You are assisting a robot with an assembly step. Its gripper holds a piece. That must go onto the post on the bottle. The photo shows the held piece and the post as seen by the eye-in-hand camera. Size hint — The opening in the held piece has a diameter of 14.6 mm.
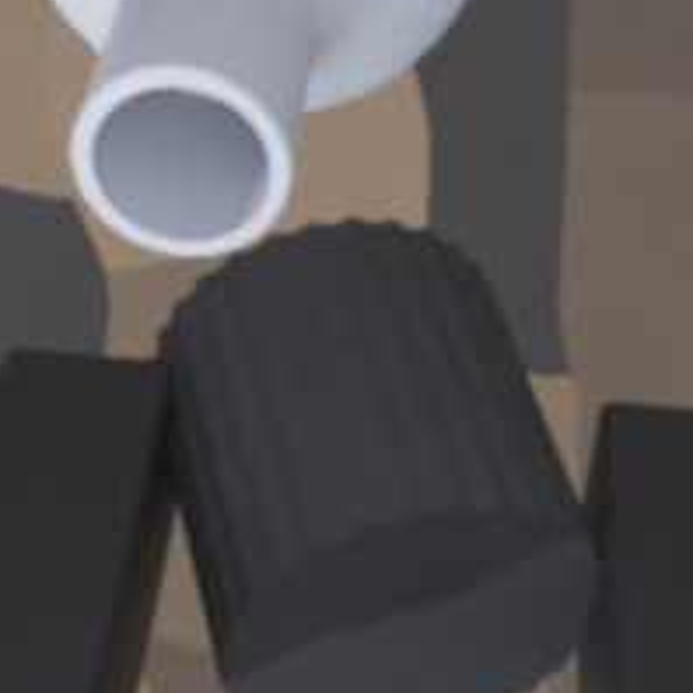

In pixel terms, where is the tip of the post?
(181, 166)
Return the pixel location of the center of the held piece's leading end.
(325, 352)
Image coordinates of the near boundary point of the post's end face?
(196, 70)
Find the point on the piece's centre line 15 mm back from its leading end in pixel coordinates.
(394, 567)
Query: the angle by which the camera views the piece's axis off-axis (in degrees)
47.7°
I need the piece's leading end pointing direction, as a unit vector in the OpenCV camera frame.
[-0.25, -0.75, 0.61]
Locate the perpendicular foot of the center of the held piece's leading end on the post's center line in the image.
(135, 344)
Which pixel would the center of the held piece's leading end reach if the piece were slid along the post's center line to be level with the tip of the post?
(349, 173)
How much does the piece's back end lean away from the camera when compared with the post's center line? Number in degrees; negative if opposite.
4.8
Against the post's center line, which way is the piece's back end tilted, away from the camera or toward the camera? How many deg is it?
away, 4.8°
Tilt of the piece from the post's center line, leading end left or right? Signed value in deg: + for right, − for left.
-19.1
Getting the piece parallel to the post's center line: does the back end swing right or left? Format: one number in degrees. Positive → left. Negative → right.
19.1
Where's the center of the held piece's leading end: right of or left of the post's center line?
right
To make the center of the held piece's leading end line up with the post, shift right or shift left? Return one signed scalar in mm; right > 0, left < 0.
-10
